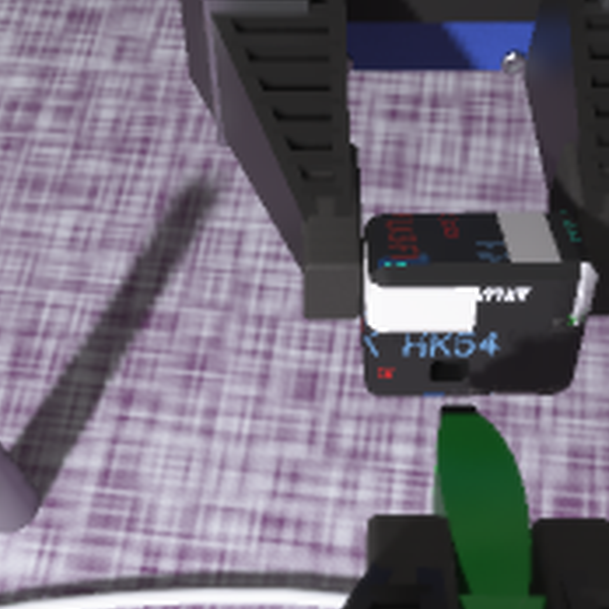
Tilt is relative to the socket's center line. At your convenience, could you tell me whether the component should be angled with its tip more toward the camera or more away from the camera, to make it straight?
Toward

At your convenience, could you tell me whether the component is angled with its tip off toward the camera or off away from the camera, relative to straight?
Away
